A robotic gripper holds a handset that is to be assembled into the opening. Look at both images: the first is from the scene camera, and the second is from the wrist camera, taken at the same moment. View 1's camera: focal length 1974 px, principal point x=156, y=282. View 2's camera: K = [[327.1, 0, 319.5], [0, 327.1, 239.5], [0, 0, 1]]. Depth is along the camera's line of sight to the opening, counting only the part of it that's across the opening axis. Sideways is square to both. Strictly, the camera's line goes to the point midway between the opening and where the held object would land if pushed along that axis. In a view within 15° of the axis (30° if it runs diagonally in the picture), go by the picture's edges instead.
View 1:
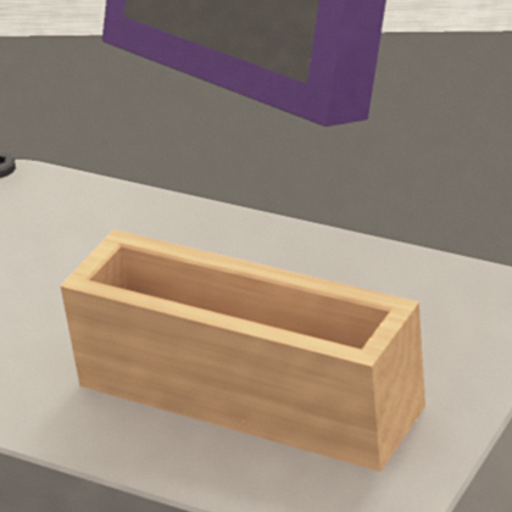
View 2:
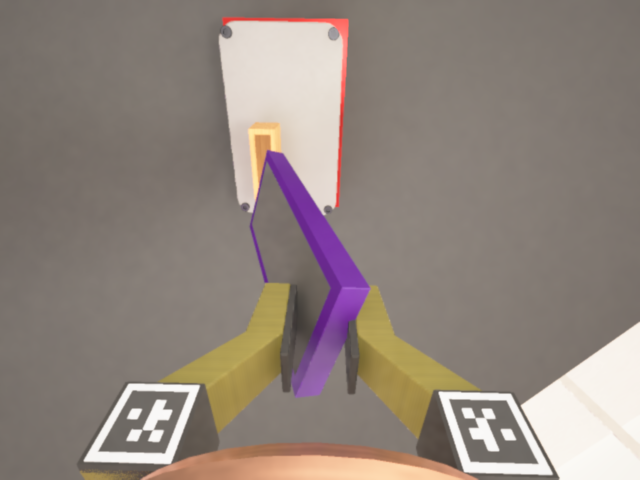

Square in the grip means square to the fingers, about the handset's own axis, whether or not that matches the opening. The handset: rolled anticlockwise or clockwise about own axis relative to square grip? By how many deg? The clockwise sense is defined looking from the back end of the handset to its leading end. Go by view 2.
17° clockwise
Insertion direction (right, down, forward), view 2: [0.04, -0.51, 0.86]
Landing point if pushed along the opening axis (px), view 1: x=251, y=267
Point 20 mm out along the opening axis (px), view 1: x=220, y=184
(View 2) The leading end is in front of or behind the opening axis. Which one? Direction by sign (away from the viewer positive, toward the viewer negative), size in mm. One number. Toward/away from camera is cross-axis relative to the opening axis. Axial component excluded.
-4.1
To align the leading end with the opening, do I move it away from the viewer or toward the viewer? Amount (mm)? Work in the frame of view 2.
4.1 mm away
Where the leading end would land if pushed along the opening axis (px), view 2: x=275, y=171
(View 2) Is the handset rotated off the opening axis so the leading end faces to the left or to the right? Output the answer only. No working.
Left
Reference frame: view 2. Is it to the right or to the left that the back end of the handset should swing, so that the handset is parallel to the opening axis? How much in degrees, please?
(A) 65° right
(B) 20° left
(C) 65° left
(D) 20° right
B
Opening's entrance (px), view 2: x=264, y=172
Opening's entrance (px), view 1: x=235, y=293
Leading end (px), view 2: x=265, y=191
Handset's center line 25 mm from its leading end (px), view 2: x=274, y=213
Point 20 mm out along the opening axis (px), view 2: x=258, y=183
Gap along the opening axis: 33.6 mm
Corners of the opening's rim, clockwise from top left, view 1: x=120, y=244, x=390, y=309, x=361, y=347, x=88, y=278
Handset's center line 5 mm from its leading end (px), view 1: x=233, y=45
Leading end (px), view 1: x=228, y=79
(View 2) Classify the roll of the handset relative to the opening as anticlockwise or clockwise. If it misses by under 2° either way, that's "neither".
Clockwise
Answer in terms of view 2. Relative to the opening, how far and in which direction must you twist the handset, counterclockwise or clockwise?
Twist it 17° counterclockwise.
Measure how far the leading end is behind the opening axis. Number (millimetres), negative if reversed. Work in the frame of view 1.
+6.2
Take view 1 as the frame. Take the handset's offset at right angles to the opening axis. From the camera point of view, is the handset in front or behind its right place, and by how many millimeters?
Behind, 6.2 mm
